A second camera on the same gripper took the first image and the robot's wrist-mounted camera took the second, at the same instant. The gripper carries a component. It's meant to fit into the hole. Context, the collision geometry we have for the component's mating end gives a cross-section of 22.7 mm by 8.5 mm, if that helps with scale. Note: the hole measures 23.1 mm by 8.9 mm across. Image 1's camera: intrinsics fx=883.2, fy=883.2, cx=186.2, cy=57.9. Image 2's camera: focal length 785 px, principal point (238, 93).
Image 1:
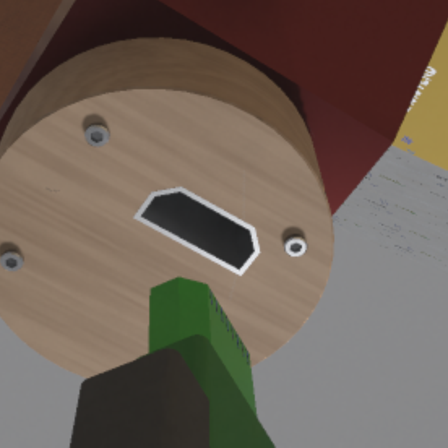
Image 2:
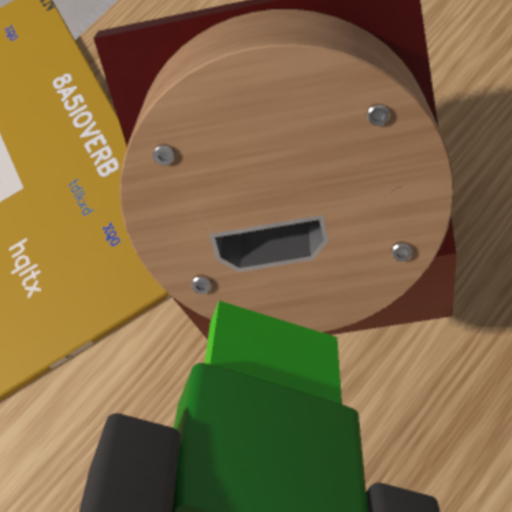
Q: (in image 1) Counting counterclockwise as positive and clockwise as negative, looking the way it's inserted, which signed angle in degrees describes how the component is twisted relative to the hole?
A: -31°

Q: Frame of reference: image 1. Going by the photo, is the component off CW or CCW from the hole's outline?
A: It's off 31° CW.
